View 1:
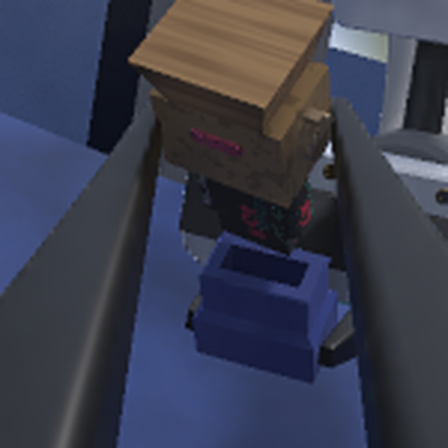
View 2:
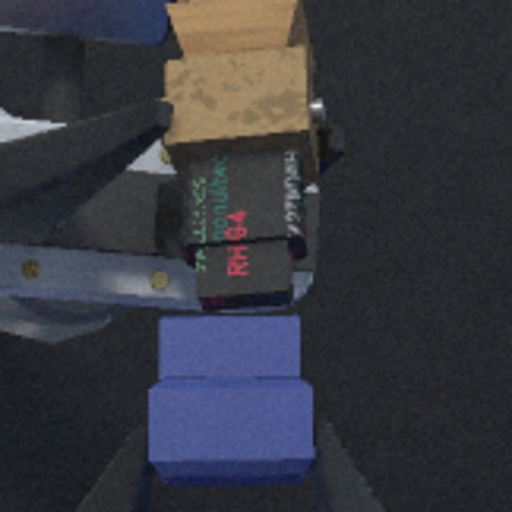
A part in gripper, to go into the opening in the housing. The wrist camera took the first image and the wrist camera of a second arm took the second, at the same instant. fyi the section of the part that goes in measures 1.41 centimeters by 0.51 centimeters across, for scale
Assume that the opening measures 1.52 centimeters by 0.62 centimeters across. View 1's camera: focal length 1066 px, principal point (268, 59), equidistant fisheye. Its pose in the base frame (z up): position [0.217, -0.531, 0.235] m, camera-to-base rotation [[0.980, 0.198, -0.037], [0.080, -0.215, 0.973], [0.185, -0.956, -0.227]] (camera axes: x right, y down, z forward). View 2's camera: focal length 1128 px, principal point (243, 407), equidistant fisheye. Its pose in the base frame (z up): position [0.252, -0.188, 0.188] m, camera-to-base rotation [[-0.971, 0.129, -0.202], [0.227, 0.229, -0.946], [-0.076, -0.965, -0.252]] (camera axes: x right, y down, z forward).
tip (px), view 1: (261, 233)
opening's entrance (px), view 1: (264, 265)
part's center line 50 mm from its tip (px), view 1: (233, 39)
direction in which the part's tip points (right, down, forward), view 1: [0.08, 0.69, 0.72]
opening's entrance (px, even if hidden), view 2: (230, 326)
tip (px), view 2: (245, 301)
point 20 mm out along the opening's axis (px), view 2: (229, 206)
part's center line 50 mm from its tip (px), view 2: (243, 43)
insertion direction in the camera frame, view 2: [0.01, 0.98, -0.21]
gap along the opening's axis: 2 mm
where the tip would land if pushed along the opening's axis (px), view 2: (245, 316)
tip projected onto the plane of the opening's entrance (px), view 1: (262, 242)

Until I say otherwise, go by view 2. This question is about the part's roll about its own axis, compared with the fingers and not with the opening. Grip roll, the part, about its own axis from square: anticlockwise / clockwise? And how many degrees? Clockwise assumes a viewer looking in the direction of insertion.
clockwise, 29°

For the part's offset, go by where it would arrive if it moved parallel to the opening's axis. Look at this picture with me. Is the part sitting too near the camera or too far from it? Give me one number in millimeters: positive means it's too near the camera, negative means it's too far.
+5 mm

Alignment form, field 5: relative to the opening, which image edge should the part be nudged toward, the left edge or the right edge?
Left edge

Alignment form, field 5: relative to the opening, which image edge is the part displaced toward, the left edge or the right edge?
Right edge

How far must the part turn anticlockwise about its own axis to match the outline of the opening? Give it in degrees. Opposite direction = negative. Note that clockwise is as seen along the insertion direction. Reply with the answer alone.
9

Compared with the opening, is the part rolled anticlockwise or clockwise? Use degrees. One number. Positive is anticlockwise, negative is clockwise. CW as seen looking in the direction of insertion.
-9

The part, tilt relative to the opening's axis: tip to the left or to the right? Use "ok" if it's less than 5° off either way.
ok

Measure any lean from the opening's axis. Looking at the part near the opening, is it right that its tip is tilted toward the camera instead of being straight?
Yes

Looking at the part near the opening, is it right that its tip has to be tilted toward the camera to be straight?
No
